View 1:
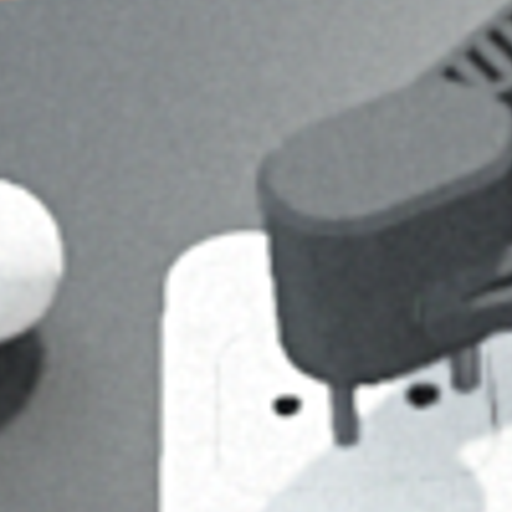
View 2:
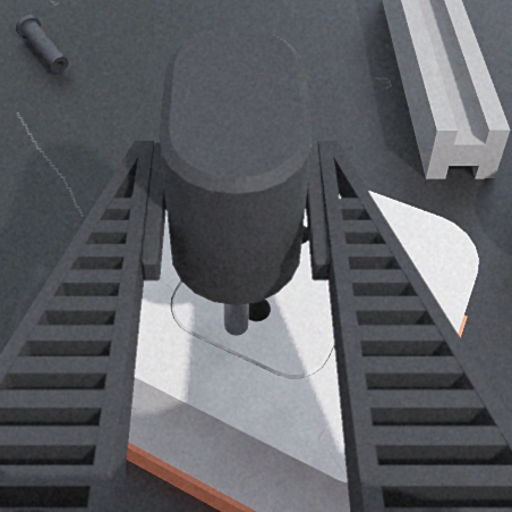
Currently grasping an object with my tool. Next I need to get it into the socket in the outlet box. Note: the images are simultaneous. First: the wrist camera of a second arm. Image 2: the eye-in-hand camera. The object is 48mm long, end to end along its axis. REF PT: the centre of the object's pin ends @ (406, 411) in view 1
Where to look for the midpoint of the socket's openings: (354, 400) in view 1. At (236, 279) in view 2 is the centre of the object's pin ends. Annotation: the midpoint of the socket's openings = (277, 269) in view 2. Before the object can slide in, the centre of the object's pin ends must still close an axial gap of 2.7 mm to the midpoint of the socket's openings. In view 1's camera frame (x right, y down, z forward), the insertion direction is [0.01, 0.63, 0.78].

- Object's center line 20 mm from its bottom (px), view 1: (399, 309)
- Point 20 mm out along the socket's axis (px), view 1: (343, 300)
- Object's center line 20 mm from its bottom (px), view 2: (236, 213)
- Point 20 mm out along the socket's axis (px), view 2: (280, 203)
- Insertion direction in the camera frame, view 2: [0.01, 0.75, 0.66]
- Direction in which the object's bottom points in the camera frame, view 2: [0.00, 0.74, 0.68]
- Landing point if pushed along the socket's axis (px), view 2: (236, 287)
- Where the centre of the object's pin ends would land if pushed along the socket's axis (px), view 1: (407, 424)
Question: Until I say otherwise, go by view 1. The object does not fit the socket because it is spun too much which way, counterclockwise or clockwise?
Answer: counterclockwise
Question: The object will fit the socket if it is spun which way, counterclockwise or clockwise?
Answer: clockwise
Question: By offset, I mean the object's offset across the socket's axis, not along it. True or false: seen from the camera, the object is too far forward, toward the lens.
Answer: True
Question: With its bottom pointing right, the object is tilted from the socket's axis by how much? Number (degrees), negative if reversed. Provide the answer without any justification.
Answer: -1
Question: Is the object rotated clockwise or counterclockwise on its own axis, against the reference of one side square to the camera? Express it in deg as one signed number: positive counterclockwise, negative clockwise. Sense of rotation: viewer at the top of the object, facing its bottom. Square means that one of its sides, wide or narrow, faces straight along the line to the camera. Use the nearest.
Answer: +27
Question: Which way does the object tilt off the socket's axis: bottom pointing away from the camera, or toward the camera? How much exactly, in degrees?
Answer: Toward, 1°
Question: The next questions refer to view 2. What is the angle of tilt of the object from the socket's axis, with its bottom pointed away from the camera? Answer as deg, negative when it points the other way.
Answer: +1
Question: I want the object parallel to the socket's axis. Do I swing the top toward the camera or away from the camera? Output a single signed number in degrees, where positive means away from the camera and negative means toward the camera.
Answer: +1
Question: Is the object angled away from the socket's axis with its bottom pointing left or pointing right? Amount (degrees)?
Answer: 0°
